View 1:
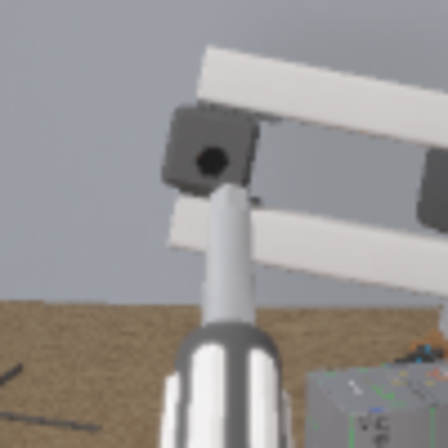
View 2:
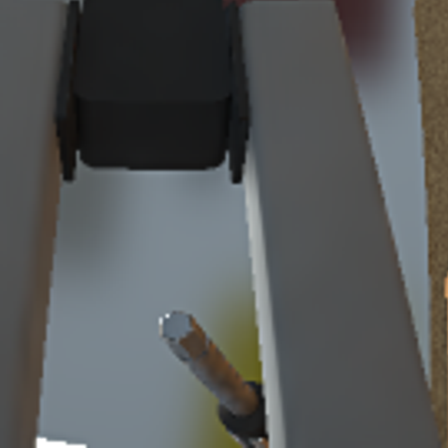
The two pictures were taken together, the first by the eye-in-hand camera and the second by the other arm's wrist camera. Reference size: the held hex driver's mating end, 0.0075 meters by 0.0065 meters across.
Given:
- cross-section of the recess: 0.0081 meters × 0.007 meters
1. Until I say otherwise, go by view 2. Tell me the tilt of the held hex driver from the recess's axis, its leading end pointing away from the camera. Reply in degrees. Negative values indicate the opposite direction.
1
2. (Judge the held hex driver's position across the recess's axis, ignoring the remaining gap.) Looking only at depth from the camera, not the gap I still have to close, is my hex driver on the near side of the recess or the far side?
It's on the near side.
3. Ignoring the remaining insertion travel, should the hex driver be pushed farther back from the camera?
Yes.
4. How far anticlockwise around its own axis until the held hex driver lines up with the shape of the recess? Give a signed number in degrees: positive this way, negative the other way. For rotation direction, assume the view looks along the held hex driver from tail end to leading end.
6
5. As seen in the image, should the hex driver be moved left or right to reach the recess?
Left
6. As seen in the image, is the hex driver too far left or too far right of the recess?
Too far right
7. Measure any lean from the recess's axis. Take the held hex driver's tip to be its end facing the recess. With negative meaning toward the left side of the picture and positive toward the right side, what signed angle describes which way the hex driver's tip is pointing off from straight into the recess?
-20°
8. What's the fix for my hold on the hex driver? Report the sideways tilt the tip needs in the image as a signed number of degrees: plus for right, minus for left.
20°
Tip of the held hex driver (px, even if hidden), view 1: [231, 200]
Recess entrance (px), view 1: [213, 163]
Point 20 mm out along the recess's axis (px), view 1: [214, 169]
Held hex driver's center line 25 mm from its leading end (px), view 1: [229, 269]
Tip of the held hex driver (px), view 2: [175, 325]
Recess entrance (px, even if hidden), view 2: [168, 126]
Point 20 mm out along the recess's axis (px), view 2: [166, 203]
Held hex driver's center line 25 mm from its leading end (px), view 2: [213, 370]
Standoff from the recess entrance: 62 mm
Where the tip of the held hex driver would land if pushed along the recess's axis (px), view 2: [183, 139]
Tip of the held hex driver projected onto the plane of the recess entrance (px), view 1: [222, 173]
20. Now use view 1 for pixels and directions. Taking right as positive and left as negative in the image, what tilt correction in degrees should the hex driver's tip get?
-2°
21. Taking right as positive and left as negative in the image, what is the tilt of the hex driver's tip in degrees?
2°
